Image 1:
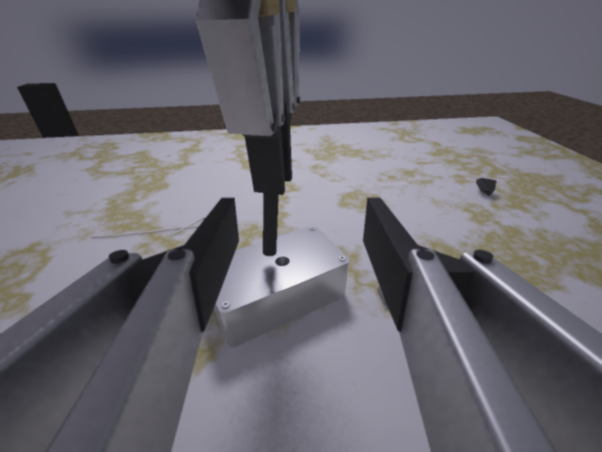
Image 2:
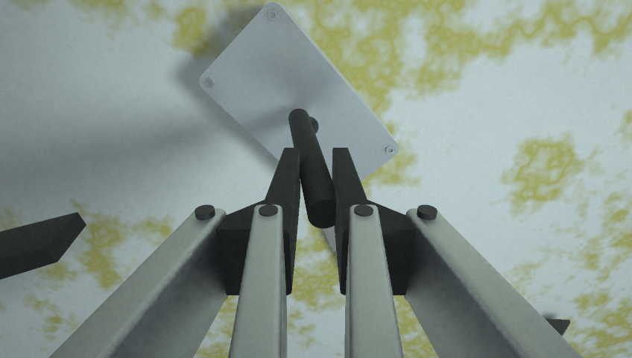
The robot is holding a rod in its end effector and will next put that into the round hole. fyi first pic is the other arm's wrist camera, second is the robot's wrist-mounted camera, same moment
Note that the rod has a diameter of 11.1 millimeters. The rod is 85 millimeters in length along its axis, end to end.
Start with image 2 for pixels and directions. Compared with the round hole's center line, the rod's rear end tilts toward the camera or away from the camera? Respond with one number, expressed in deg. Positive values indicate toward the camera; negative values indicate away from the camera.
-3
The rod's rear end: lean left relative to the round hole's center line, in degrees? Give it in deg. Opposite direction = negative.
-7
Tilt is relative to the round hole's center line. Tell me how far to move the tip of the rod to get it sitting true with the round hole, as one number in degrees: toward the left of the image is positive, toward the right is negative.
-7°
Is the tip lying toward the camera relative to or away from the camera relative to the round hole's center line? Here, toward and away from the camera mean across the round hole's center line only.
Toward
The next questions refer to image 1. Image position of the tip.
[269, 252]
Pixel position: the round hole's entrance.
[282, 261]
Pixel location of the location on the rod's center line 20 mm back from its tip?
[270, 230]
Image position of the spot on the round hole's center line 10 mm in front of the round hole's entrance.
[281, 251]
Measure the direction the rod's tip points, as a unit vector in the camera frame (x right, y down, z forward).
[-0.07, 0.86, 0.50]
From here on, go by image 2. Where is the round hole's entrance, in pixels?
[307, 126]
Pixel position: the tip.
[298, 118]
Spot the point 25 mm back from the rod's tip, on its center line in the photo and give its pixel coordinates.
[304, 137]
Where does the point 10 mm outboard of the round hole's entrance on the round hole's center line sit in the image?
[308, 132]
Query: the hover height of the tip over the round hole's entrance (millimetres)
11.8
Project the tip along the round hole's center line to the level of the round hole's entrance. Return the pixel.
[299, 112]
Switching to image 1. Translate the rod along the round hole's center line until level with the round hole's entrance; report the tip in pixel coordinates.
[270, 263]
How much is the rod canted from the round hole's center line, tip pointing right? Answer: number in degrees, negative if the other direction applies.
-5
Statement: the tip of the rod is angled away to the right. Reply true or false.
false
